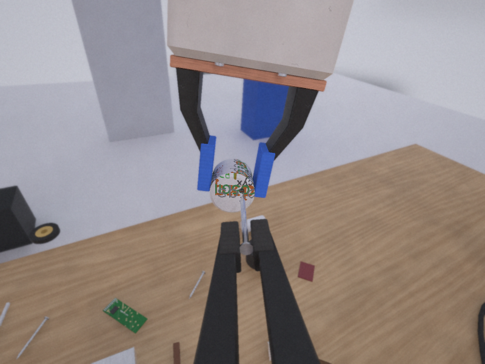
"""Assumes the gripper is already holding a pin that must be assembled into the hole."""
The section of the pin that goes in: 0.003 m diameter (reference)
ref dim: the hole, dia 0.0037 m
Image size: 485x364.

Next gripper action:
It's lined up and straight, so push it straight in.
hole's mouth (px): [241, 190]
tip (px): [242, 197]
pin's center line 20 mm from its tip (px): [243, 215]
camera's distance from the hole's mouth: 16.3 cm
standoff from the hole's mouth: 8.4 mm
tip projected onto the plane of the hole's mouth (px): [241, 190]
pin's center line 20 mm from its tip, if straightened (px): [243, 215]
